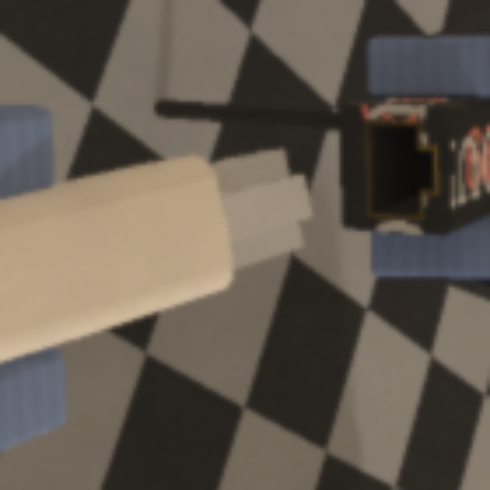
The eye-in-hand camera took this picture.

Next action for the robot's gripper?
Swing the grasped Ethernet plug's rear end 10° toward the viewer, pivoting on its tip. Roll it 11° clockwise, as seen from its rear end. Move the grasped Ethernet plug 0.9 mm toward the bottom of the picture and 2.5 mm toward the viewer. Then push it straight in.
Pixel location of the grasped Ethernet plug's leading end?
(274, 200)
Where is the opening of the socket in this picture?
(394, 169)
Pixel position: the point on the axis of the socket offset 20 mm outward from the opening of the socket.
(324, 192)
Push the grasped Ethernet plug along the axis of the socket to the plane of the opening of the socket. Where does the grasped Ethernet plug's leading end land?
(376, 168)
